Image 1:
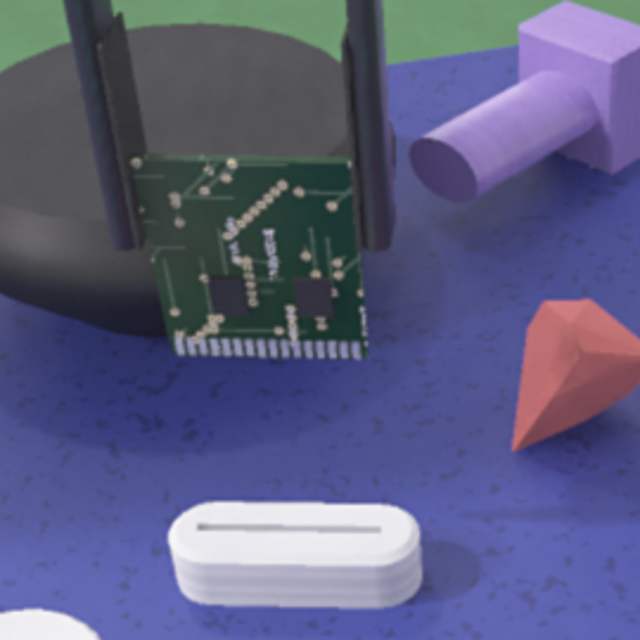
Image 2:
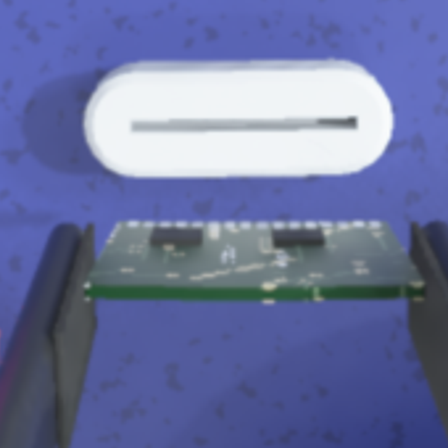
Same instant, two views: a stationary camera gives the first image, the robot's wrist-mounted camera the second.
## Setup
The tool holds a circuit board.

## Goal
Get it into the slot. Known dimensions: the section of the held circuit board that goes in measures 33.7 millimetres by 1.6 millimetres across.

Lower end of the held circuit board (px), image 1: (270, 354)
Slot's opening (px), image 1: (288, 528)
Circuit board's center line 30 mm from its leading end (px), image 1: (249, 209)
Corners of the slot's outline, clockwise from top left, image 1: (197, 523), (382, 526), (381, 533), (195, 530)
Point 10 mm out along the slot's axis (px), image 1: (282, 487)
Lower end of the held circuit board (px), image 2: (252, 228)
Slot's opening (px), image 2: (244, 125)
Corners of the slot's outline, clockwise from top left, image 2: (129, 119), (358, 116), (358, 129), (129, 132)
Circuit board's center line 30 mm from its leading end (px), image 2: (254, 275)
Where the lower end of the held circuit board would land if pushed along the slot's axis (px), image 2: (248, 170)
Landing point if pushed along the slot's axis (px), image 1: (290, 502)

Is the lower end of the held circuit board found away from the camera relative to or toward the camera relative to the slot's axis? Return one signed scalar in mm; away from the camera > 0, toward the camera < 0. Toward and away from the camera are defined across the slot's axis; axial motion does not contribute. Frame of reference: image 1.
7

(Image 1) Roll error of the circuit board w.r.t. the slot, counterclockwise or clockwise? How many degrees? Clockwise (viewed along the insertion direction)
Clockwise, 1°

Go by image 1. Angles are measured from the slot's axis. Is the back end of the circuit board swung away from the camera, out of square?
No

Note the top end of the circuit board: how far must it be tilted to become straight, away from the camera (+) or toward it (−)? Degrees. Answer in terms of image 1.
5°
